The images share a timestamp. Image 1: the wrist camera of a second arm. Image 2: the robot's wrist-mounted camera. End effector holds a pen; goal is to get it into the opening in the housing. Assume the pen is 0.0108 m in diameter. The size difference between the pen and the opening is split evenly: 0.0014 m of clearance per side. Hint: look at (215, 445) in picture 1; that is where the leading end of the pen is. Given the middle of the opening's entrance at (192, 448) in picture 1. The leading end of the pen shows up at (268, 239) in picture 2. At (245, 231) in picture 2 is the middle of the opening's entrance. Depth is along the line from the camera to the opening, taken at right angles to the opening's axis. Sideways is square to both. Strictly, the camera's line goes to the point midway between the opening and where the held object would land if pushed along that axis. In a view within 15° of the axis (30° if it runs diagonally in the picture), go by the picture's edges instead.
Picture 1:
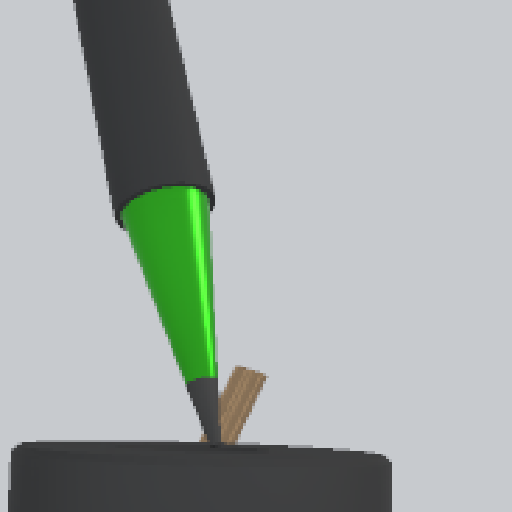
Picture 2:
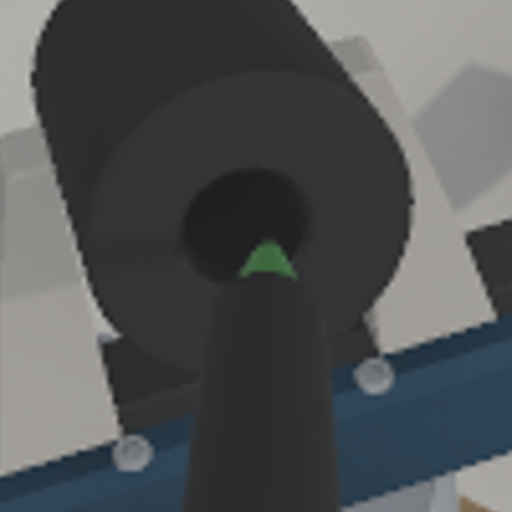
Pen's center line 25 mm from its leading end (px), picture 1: (166, 215)
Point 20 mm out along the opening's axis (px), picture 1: (198, 243)
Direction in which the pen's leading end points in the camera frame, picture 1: [0.20, 0.92, -0.34]
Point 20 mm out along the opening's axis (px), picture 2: (299, 337)
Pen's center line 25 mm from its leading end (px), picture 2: (266, 327)
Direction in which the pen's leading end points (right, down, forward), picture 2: [0.02, -0.13, 0.99]
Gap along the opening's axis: 0 mm
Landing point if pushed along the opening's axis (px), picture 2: (267, 237)
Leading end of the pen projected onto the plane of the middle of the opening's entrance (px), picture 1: (215, 449)
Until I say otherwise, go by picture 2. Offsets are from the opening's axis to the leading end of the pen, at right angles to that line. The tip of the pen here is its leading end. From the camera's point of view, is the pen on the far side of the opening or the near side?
The far side
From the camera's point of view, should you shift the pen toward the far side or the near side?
The near side
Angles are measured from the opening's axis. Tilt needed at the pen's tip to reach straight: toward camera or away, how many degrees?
Toward, 17.4°
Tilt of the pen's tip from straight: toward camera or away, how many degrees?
Away, 17.4°
